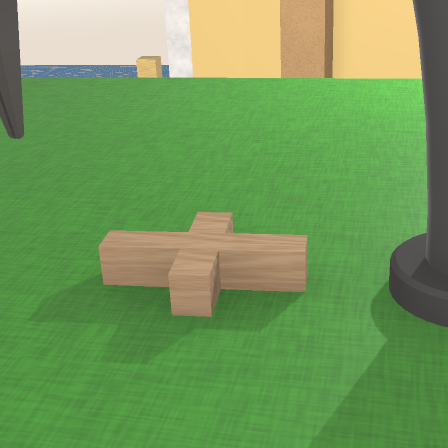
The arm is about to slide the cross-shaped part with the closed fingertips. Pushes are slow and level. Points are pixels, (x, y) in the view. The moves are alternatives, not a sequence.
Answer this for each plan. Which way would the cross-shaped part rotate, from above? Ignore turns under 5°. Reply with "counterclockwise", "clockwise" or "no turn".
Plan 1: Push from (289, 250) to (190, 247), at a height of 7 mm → counterclockwise
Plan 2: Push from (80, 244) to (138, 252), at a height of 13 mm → no turn
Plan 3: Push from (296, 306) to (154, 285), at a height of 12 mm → clockwise
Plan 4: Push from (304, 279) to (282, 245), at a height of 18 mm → counterclockwise
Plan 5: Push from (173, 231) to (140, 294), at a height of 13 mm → counterclockwise
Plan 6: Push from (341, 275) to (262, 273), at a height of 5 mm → no turn
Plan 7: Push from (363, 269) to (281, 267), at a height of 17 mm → no turn
